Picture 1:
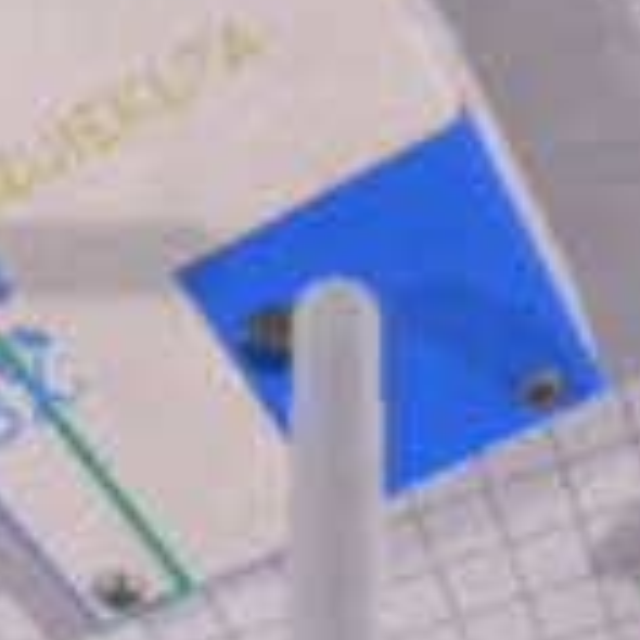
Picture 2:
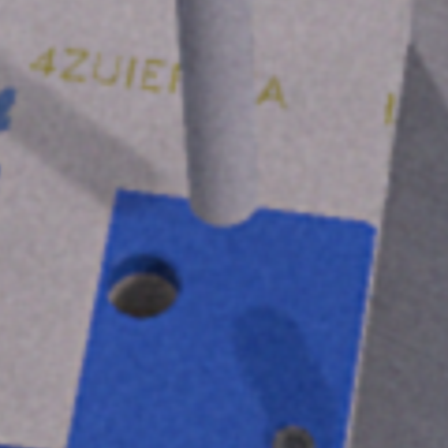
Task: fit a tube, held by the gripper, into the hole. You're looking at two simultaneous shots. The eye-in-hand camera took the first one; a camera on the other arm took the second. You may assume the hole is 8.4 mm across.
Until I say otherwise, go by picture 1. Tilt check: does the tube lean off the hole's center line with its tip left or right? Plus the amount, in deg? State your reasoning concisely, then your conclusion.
Tip at x=336, y=317
30 mm back along its center line: x=336, y=506
If it were straight, that would be at x=371, y=529
The difference has a component of 31.9 px left
At about 12.18 px/mm, that's 31.9 / 12.18 = 2.6 mm
Its back end leans asin(2.6 / 30) = 5° that way, so its tip points right
=> right, 5°
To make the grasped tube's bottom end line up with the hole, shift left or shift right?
left
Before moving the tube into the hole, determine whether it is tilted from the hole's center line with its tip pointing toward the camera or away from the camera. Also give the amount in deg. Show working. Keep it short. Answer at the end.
If it were straight, the tube would be seen about 34° from end-on
It's seen about 29° from end-on
Its back end leans 34 - 29 = 5° toward the camera, so its tip points away from the camera
=> away, 5°
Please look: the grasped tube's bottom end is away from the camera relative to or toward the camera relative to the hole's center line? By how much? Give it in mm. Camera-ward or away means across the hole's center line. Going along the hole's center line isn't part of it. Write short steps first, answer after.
Picture 1: tip at x=336, y=317, hole at x=279, y=343
Picture 2: tip at x=223, y=198, hole at x=142, y=284
Let g be the gap along the axis, d the offset away from picture 1's camera, and s the offset to the right in picture 1
s ≈ 5.6 mm
In picture 1 it looks -1.5 mm out along the axis: 0.57 g + 0.82 d - 0.02 s = -1.5
In picture 2 it looks 9.1 mm out along the axis: 0.48 g - 0.74 d - 0.47 s = 9.1
Solving: g = 10.5 mm, d = -9.0 mm
=> toward, 9.0 mm
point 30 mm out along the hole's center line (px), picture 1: x=307, y=542
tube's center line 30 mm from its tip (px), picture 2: x=214, y=18
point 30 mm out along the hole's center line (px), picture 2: x=134, y=145
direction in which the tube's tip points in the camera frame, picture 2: [0.03, 0.54, 0.84]
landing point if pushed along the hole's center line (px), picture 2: x=223, y=244
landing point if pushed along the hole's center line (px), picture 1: x=325, y=251
